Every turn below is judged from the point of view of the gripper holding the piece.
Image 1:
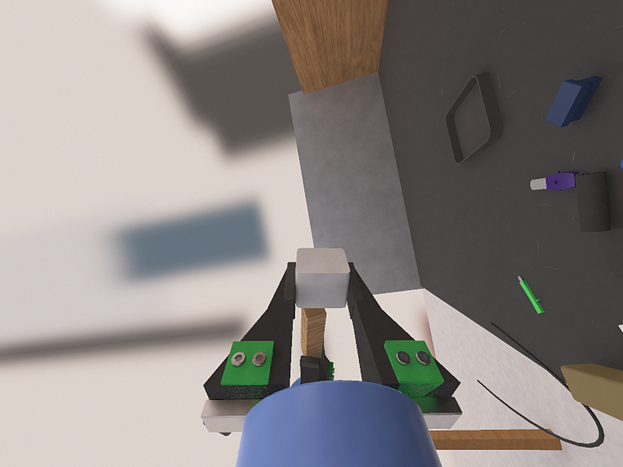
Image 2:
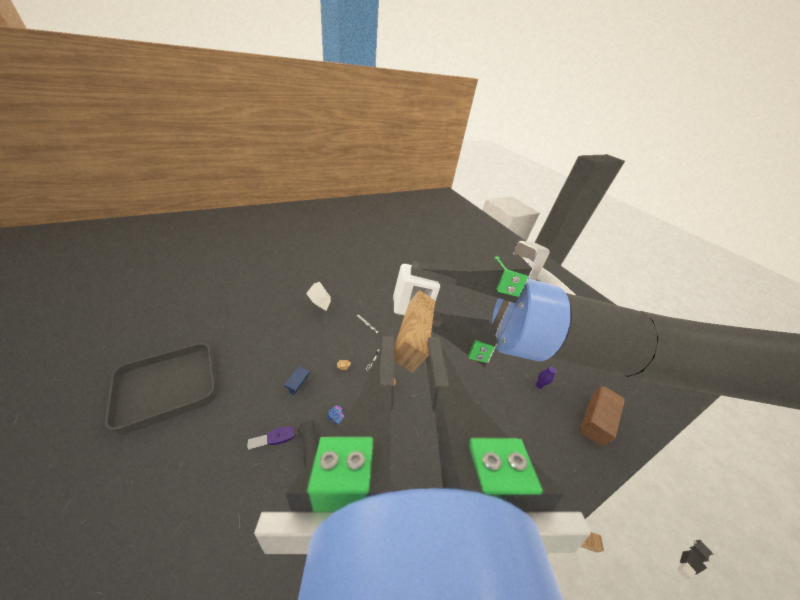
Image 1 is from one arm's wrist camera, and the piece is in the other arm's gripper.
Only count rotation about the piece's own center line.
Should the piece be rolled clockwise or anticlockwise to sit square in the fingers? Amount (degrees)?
30 degrees anticlockwise
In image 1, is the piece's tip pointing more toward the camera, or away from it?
toward
